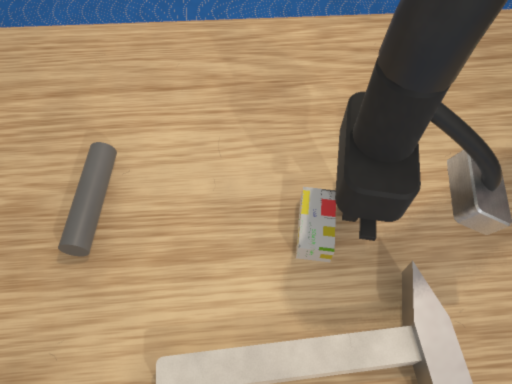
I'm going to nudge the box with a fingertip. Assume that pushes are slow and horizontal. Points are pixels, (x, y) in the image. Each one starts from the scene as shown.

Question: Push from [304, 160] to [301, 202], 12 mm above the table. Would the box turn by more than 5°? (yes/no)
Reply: yes

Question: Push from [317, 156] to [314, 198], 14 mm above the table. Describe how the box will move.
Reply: It slides along with almost no turn.

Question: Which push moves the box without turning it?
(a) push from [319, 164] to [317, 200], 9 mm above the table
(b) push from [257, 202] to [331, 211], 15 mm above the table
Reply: (a)
